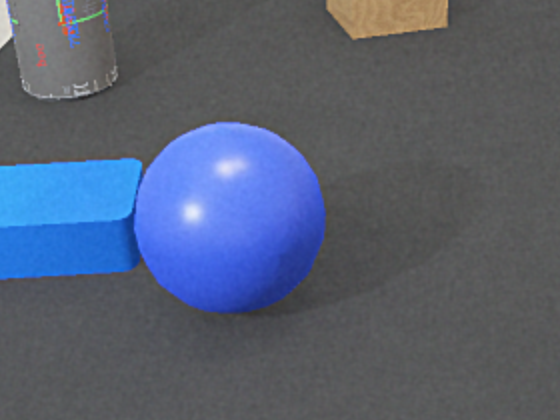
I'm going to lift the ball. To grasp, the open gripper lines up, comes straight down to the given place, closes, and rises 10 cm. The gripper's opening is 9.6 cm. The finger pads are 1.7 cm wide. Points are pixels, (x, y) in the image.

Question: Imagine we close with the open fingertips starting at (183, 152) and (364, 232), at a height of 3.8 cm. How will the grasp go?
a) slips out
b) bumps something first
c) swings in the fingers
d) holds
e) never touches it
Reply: d
